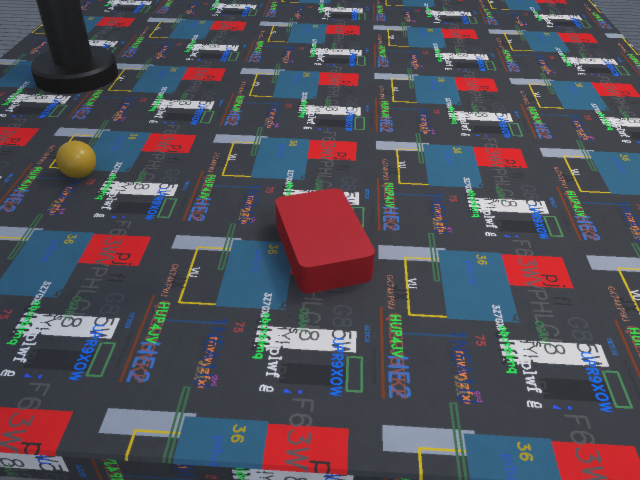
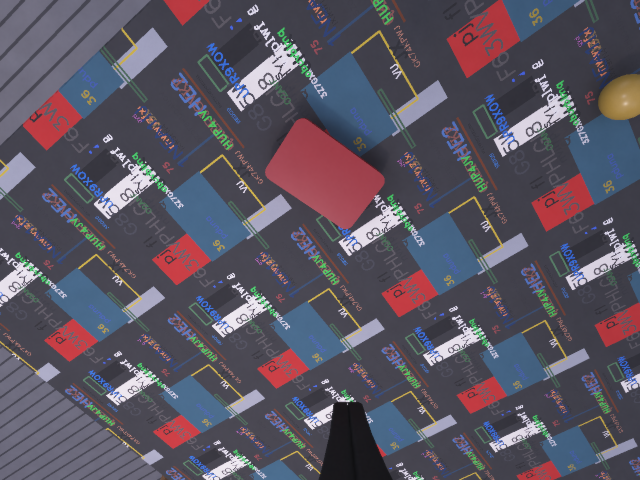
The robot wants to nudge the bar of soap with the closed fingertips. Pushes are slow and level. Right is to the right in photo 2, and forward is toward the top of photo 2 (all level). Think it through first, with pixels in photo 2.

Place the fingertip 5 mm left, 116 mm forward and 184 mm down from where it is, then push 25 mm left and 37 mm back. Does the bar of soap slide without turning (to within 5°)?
Center of mass: (325, 174)
Path: (327, 91) to (294, 141)
Looking along the push, its line passes 35 mm right of the center of mass.
Pushing on the right turns it counterclockwise.
Answer: No.
